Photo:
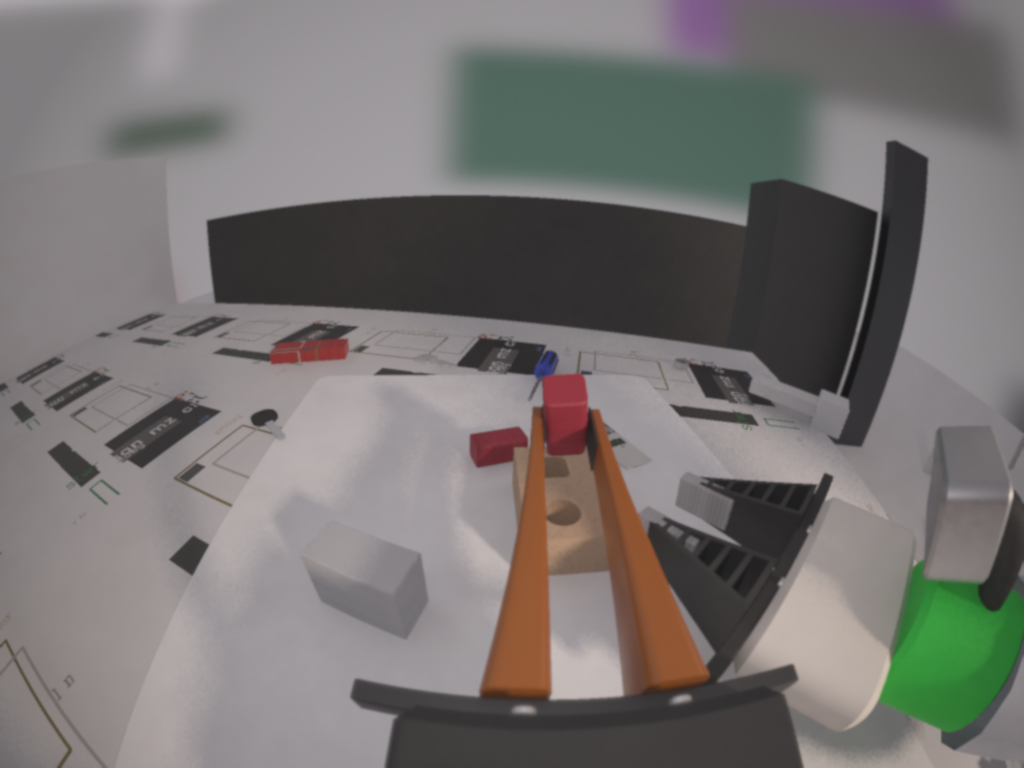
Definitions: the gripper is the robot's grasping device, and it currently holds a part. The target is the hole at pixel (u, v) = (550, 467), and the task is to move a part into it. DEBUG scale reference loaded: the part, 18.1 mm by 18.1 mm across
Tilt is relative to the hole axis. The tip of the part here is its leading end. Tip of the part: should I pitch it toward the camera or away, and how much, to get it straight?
Toward, 21°

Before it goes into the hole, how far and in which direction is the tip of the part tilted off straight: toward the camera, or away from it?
21° away from the camera

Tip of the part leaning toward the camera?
No

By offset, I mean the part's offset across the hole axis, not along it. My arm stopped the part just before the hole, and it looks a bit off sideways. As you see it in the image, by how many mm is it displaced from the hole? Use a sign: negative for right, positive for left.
-6 mm

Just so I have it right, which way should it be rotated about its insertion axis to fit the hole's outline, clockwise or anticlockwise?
Anticlockwise

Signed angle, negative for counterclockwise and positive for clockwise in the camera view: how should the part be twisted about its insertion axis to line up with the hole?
-6°

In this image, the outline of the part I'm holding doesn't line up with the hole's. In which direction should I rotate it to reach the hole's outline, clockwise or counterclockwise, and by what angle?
Counterclockwise, 6°.

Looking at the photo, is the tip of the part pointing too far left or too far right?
It's pointing too far right.

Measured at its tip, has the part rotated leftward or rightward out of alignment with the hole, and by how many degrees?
Rightward, 5°

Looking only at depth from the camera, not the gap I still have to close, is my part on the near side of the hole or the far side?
It's on the near side.

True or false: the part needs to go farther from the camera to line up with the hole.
True
